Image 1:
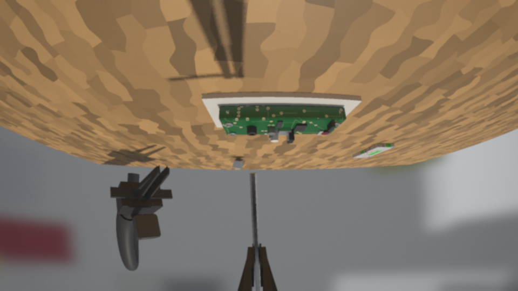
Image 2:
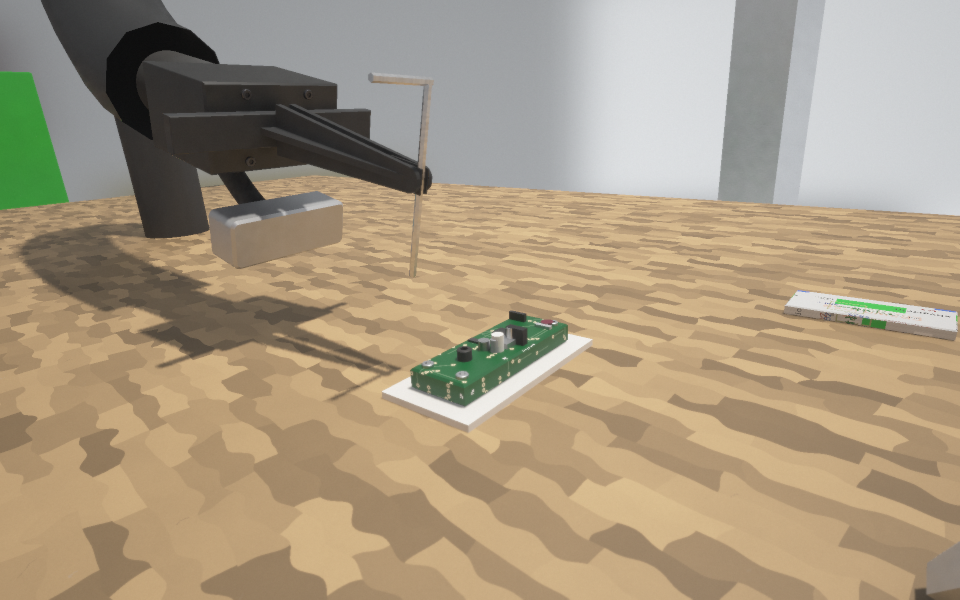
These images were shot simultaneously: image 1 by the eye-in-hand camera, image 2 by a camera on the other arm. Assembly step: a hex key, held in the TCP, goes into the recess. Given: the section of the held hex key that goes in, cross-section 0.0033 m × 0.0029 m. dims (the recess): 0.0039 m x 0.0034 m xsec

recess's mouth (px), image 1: (251, 134)
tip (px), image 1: (253, 172)
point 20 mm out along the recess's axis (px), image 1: (252, 165)
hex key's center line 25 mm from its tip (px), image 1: (255, 223)
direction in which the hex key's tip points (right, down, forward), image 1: [-0.04, -1.00, 0.05]
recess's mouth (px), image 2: (464, 348)
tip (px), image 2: (412, 276)
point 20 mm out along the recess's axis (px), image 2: (461, 304)
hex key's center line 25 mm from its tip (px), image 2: (416, 222)
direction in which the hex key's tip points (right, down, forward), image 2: [-0.13, 0.90, 0.42]
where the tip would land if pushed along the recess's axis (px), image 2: (417, 334)
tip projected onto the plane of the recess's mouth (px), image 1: (252, 116)
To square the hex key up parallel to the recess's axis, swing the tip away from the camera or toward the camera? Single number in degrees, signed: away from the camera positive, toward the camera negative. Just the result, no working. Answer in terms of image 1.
12
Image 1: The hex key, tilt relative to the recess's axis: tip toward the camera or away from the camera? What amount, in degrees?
toward, 12°
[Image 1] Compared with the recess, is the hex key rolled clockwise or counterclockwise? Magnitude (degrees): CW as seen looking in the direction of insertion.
Hard to tell from this view: somewhere between 11° clockwise and 31° counterclockwise. I'd look again from closer, or from another side.
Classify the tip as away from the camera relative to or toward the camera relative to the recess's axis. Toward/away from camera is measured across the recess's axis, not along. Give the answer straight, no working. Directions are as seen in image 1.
toward
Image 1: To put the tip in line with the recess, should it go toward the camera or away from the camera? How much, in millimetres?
away, 29 mm
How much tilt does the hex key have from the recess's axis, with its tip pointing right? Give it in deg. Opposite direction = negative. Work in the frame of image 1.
-2
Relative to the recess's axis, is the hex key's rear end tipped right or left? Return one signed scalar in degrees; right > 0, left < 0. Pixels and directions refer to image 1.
2
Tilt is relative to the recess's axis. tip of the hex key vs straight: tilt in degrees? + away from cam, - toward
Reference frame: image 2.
+7°
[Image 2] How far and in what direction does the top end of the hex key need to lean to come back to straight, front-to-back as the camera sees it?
7° away from the camera
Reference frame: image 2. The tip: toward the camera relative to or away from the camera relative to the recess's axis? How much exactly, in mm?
away, 21 mm
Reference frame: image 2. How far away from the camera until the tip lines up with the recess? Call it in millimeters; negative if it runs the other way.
-21
